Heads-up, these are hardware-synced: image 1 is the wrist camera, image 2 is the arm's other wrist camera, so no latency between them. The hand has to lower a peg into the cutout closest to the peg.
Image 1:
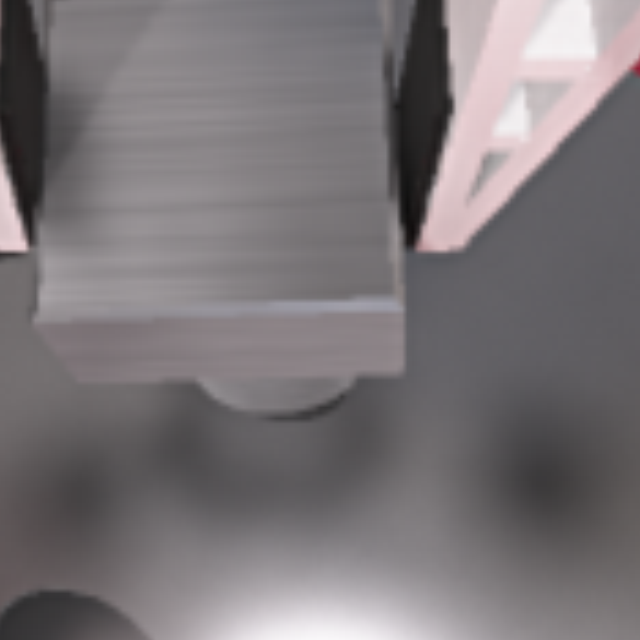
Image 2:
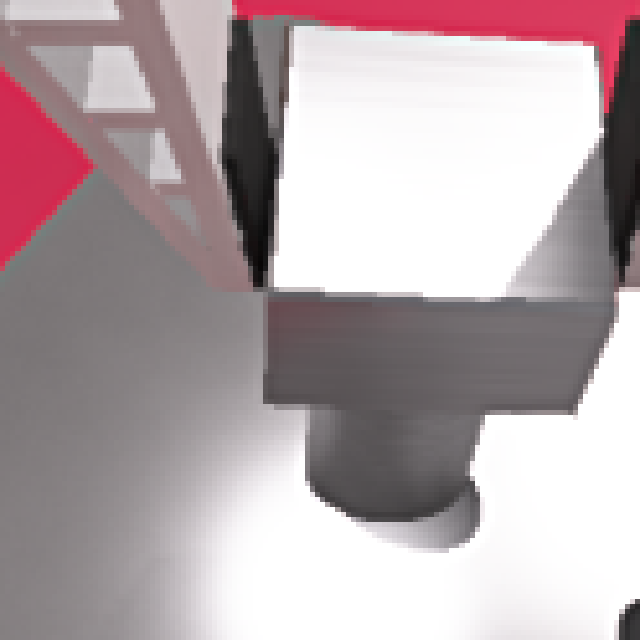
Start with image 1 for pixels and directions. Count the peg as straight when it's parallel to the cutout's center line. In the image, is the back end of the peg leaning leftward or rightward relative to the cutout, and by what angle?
Leftward, 2°
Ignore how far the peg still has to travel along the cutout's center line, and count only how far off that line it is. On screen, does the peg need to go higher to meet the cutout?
Yes
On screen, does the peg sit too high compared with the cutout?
No
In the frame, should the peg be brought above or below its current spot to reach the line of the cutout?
Above
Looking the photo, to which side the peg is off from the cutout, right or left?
Right
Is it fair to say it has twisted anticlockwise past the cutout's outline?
Yes
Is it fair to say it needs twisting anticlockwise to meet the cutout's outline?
No
